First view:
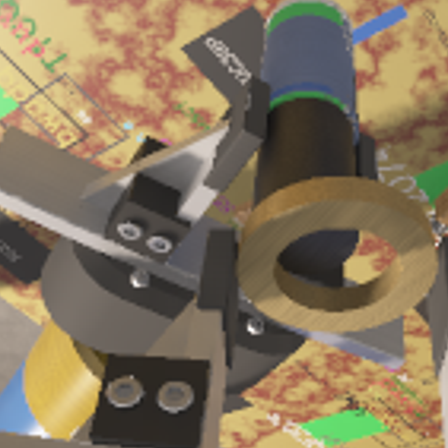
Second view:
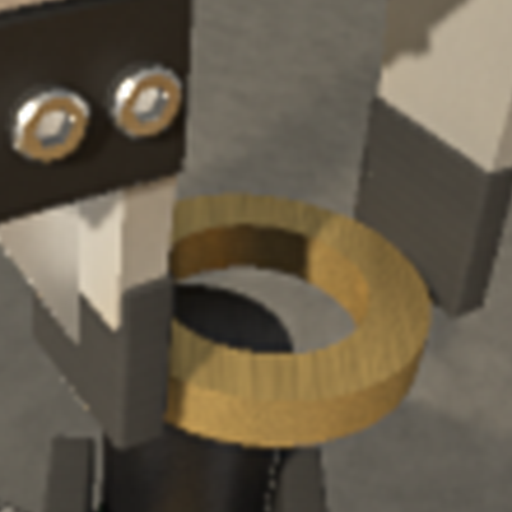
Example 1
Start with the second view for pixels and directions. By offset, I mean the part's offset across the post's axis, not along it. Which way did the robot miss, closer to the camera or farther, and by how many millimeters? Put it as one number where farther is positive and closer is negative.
+2.6 mm

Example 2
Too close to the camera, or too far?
Too far.

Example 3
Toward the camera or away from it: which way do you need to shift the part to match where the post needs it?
Toward

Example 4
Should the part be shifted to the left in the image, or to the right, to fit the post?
It should be shifted to the left.
